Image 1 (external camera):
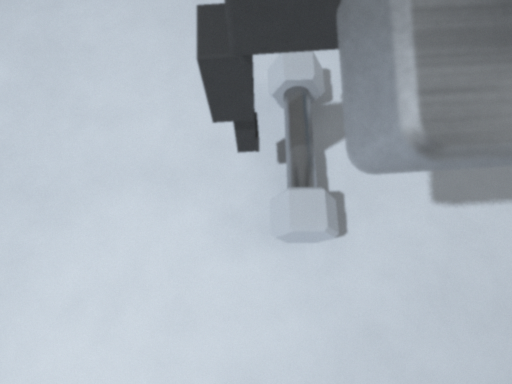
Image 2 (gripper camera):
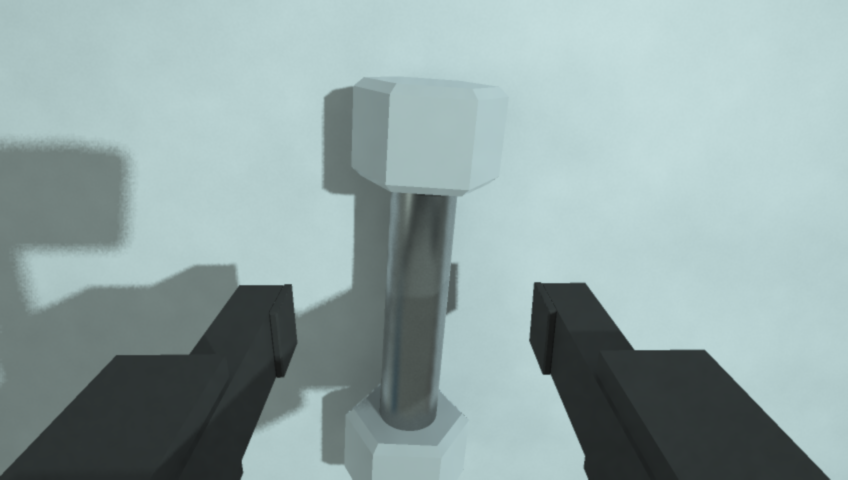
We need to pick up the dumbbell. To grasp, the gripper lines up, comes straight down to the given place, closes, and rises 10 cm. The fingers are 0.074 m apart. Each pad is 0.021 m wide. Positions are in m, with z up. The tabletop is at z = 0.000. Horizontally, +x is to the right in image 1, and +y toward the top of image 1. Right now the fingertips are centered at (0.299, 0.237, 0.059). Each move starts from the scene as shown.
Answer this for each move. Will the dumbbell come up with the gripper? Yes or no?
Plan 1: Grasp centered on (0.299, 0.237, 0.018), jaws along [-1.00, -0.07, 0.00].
Yes
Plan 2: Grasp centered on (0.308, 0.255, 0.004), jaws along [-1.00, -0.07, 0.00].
Yes
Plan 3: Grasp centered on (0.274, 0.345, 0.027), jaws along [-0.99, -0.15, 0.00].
No
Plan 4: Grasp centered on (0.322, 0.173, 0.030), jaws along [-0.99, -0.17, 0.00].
No
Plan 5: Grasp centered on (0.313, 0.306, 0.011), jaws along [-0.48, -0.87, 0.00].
No
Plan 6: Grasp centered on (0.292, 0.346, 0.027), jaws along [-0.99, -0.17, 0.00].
No
